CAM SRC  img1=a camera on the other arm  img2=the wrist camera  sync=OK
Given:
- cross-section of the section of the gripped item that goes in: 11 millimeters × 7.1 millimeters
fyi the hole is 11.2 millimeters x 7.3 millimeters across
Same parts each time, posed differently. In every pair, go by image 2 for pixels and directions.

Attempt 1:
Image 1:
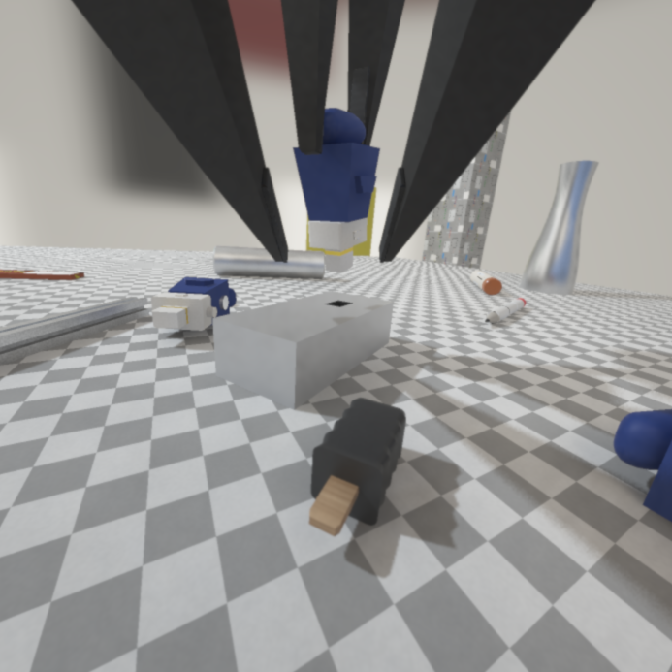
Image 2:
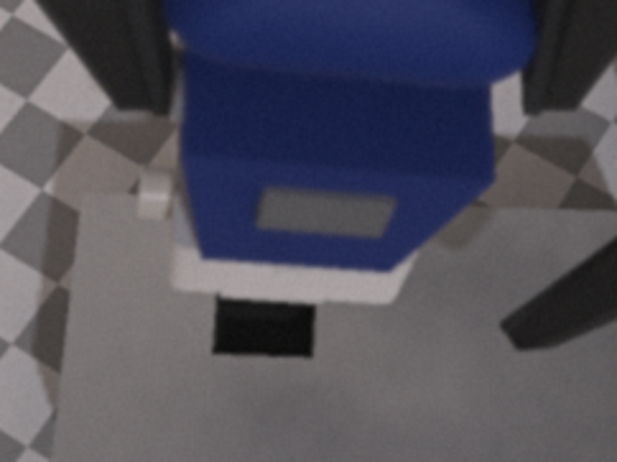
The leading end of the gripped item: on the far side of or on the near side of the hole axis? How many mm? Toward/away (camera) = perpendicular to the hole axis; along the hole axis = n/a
0.4 mm to the near side

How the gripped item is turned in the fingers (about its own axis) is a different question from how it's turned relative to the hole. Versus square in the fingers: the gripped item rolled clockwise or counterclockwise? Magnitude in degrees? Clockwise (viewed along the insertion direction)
0°

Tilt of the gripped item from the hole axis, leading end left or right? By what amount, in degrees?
10° left
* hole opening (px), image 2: [264, 324]
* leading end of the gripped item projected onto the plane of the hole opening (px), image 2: [278, 325]
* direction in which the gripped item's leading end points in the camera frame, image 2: [-0.17, 0.33, 0.93]

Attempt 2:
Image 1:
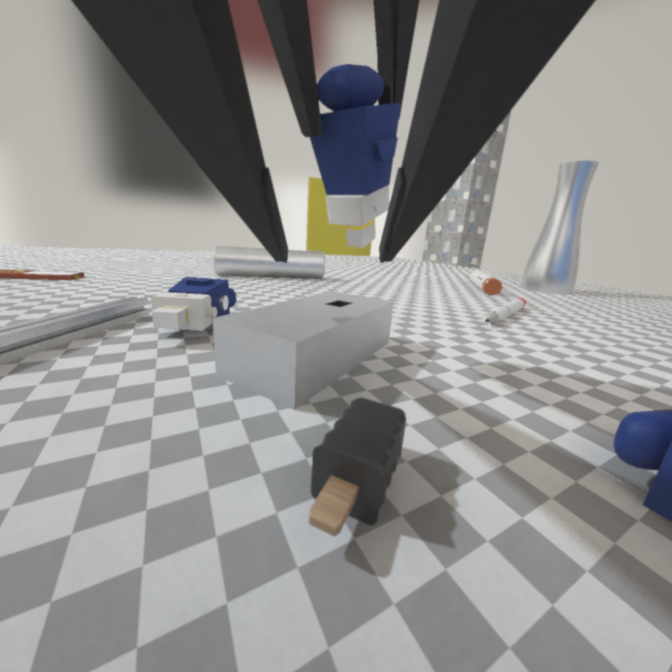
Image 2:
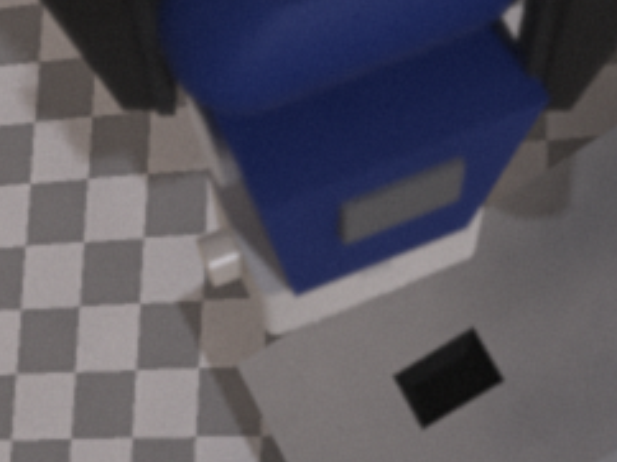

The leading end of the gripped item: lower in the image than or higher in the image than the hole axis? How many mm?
6.4 mm higher

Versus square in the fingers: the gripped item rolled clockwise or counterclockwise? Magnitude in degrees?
24° counterclockwise

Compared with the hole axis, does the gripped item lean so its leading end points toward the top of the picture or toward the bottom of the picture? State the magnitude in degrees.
10° down

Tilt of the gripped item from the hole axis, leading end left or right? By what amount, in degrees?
17° left
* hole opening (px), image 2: [447, 378]
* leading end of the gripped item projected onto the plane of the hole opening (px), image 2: [409, 331]
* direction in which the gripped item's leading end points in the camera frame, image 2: [0.00, 0.35, 0.94]
